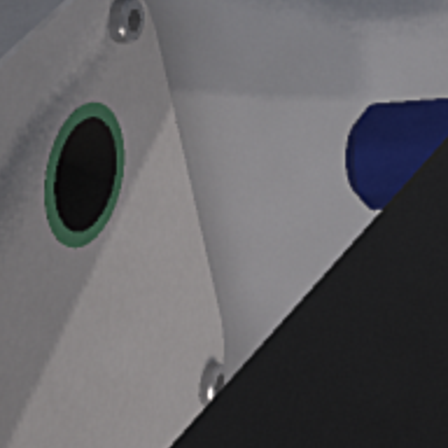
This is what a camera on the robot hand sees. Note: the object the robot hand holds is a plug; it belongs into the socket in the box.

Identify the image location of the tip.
(360, 157)

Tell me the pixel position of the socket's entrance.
(86, 173)

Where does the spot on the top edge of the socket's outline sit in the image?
(94, 116)

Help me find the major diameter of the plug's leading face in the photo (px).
75 px

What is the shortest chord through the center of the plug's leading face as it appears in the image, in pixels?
28 px

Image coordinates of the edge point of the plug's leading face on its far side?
(373, 157)

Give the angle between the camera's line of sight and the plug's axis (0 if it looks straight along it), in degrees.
68 degrees

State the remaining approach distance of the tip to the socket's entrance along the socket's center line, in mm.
24 mm

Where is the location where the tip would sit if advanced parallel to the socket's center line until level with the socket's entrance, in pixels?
(79, 157)

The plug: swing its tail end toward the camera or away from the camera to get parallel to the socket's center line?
Away

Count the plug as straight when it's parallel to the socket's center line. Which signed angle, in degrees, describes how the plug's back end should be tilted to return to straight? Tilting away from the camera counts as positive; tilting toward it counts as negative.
+5°

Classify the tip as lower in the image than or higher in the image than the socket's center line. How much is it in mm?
Higher, 1 mm

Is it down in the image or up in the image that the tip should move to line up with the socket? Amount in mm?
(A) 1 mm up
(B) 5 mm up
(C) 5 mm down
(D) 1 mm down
D

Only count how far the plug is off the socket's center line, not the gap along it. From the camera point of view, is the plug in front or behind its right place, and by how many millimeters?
In front, 1 mm

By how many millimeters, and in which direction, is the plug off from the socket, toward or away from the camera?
1 mm toward the camera

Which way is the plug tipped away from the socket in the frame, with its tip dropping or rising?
dropping

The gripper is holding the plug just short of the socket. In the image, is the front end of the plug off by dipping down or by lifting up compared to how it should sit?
down
